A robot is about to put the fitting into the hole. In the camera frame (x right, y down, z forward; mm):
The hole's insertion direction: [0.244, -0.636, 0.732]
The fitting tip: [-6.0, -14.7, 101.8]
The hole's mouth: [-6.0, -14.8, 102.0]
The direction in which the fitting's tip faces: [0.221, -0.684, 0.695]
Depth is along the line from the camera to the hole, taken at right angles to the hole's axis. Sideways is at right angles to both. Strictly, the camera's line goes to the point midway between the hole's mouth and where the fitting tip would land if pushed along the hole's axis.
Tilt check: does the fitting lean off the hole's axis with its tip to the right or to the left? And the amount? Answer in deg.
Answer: 3° left

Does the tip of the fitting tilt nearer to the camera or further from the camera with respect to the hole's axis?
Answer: nearer

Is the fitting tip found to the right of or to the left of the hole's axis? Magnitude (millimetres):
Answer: 0.0 mm
